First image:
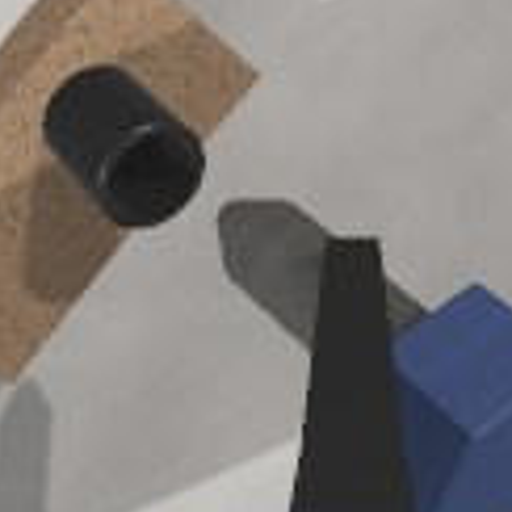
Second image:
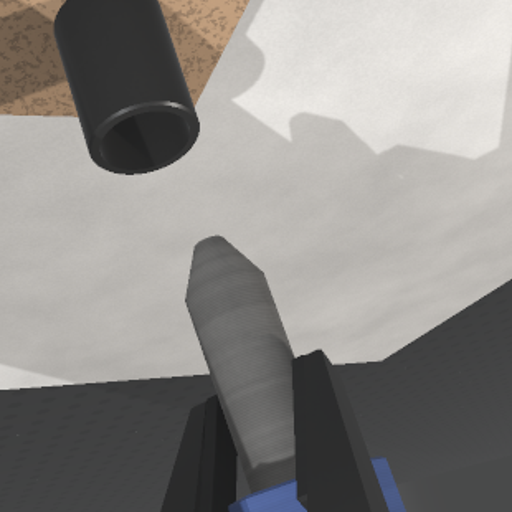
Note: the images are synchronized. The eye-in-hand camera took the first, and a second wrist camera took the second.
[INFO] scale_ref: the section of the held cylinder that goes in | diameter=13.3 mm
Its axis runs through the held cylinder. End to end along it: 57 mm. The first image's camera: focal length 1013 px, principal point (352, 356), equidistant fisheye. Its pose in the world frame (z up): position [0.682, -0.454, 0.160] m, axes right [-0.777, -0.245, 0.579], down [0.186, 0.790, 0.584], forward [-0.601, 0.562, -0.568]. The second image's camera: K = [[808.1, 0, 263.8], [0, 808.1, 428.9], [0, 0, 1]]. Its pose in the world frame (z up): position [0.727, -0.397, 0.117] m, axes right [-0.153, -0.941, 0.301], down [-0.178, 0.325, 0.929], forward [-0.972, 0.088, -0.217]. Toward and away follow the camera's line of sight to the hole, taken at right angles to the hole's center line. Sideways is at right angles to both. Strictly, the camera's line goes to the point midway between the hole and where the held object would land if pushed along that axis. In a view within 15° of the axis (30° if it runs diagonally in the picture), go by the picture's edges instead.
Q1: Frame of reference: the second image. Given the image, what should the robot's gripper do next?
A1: Swing the held cylinder's tail end 3° toward the viewer, pivoting on its leading end. Move the held cylinder 4.8 mm to the left and 0.9 mm toward the viewer. Then slide it straight in.
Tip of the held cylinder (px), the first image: (231, 215)
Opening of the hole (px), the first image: (153, 178)
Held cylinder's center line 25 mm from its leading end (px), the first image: (342, 309)
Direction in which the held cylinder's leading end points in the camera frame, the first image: [-0.63, -0.56, 0.55]
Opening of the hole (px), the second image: (145, 142)
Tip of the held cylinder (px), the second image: (209, 243)
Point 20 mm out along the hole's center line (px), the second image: (179, 248)
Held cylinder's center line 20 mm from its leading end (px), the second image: (249, 357)
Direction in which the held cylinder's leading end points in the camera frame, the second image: [-0.33, -0.93, 0.17]
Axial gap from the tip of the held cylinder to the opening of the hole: 20.3 mm
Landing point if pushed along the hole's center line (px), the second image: (174, 136)
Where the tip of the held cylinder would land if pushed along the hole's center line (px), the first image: (165, 150)
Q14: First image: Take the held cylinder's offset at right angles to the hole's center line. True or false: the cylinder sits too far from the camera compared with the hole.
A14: False
